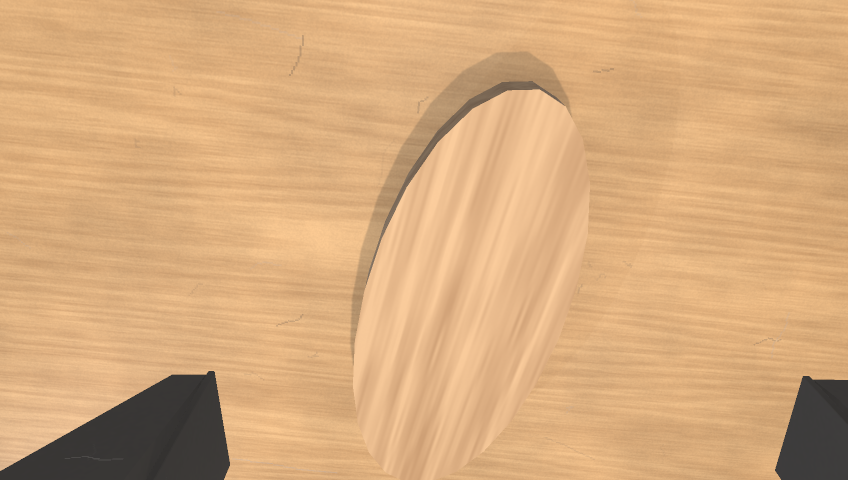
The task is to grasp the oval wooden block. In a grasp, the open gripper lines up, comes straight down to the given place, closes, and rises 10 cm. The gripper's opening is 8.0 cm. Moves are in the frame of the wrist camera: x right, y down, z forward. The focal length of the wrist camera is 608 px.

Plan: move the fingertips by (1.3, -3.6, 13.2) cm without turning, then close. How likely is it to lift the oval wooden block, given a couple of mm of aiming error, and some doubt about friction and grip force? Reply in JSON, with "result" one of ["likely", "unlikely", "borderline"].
{"result": "likely"}

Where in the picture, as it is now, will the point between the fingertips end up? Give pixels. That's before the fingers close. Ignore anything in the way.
(490, 210)
